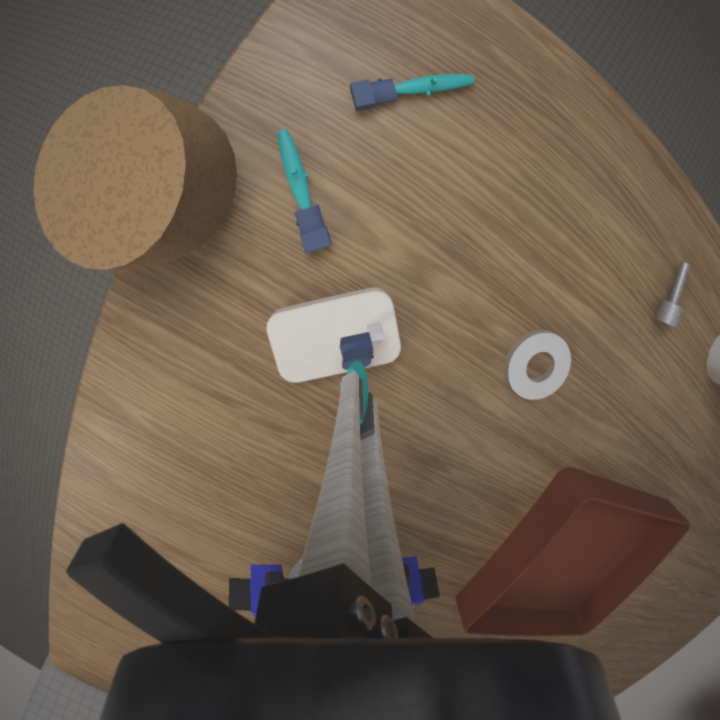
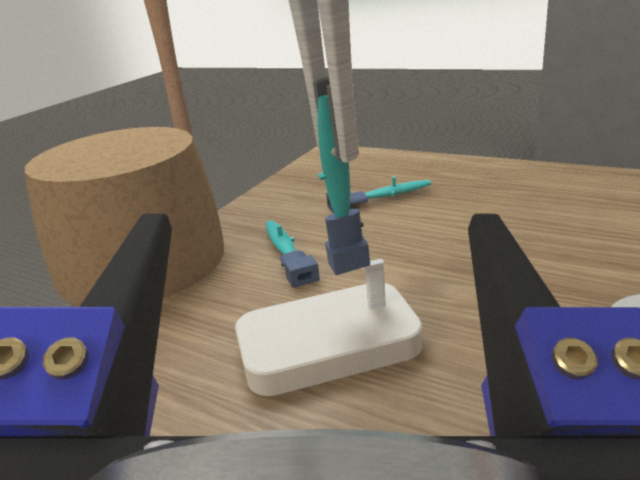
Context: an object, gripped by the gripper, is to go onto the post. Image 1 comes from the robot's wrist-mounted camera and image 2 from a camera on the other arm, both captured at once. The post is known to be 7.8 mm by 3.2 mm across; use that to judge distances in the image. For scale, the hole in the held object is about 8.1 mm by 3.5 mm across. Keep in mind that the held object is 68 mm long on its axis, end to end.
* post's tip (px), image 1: (377, 337)
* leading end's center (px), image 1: (356, 343)
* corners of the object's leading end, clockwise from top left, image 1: (340, 337), (369, 331), (373, 349), (345, 355)
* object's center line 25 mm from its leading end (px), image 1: (356, 366)
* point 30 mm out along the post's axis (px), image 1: (383, 359)
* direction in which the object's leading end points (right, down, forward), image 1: [0.00, -0.44, 0.90]
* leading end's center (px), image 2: (349, 264)
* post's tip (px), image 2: (374, 262)
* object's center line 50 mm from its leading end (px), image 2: (332, 146)
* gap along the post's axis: 2 mm
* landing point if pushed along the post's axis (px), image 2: (349, 268)
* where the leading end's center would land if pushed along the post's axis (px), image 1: (356, 342)

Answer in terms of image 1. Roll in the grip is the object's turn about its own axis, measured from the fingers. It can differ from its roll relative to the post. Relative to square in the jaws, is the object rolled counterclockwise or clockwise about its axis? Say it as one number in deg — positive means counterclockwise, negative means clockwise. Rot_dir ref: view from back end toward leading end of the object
-18

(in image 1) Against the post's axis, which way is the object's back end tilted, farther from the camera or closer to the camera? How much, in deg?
farther, 4°

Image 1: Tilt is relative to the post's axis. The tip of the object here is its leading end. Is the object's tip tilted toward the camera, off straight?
Yes.

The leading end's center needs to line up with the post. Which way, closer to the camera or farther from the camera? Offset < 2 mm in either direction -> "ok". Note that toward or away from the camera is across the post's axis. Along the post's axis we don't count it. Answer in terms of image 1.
ok

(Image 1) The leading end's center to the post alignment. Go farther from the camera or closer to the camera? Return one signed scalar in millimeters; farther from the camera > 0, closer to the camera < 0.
0

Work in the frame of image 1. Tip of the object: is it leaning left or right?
Right.

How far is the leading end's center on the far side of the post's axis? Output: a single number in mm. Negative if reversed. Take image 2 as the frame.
-3

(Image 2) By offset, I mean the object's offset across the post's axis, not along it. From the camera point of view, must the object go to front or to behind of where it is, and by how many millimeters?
To behind, 3 mm
